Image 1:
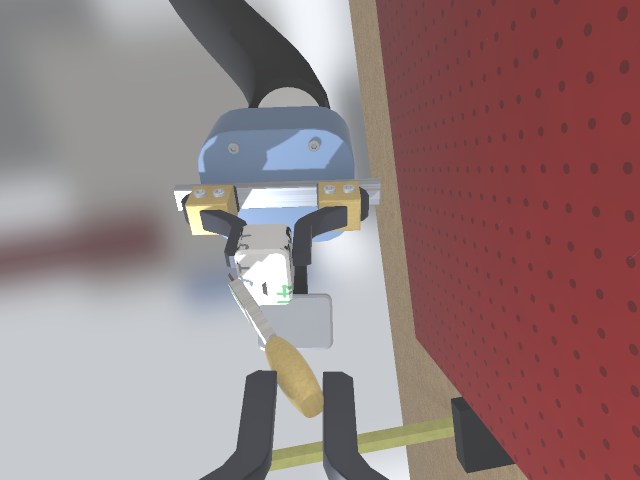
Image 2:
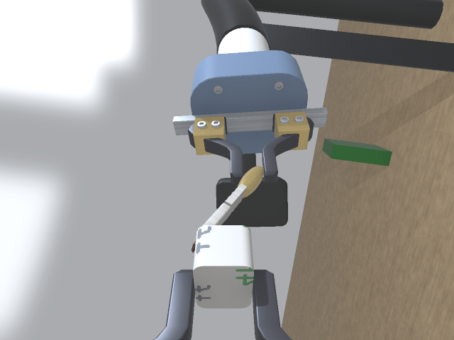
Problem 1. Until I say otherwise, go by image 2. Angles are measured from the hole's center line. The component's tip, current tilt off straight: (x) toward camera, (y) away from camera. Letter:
x
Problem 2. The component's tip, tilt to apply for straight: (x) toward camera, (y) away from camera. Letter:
y
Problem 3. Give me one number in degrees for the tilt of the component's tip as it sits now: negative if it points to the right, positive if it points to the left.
+27°
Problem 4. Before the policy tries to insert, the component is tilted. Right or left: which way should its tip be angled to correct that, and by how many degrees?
Right, 27 degrees
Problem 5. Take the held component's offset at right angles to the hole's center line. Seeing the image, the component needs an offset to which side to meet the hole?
The right
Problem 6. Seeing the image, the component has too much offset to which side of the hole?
The left
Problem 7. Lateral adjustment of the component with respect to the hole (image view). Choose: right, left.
Right
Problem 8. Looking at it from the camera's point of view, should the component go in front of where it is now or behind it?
front
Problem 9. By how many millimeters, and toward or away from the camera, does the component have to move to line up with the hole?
6.0 mm toward the camera.
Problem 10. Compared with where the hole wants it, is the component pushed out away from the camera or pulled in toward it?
Pushed out
